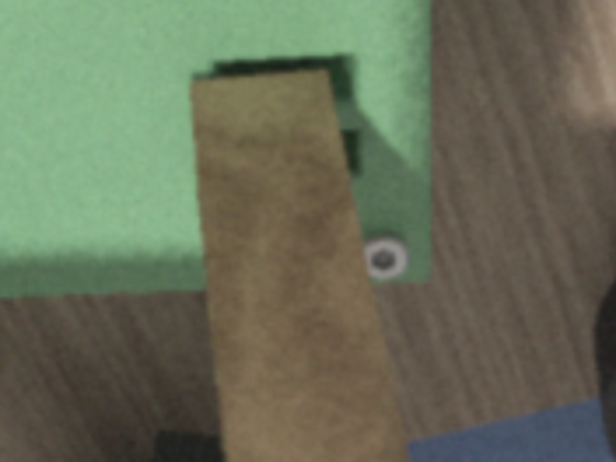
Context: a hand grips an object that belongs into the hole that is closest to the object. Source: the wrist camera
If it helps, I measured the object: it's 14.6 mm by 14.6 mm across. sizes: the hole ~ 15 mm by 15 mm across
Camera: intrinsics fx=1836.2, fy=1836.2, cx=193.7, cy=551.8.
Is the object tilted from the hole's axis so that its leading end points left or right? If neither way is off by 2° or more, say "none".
Left
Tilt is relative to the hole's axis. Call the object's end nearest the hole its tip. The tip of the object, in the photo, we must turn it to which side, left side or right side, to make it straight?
right
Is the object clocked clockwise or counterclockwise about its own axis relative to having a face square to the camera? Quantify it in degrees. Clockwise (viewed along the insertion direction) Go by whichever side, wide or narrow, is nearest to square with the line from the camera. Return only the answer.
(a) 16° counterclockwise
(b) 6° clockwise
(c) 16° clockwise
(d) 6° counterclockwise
b
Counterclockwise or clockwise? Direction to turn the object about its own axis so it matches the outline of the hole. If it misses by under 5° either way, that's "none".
none
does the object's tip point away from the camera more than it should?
yes
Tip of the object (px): (260, 136)
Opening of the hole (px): (287, 120)
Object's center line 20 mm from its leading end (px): (276, 244)
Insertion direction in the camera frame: [0.05, -0.75, 0.66]
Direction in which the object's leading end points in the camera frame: [-0.06, -0.70, 0.71]
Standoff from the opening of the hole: 2.7 mm
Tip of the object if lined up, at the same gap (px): (286, 134)
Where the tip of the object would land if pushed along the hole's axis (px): (260, 121)
